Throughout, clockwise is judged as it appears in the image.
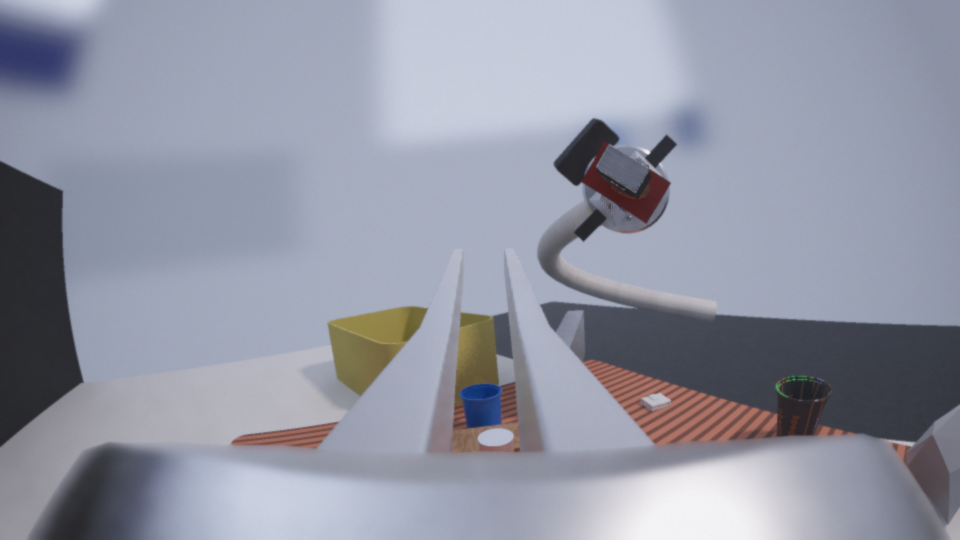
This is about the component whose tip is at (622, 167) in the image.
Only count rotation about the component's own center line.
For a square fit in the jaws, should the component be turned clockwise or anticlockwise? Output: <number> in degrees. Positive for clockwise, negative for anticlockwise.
+13
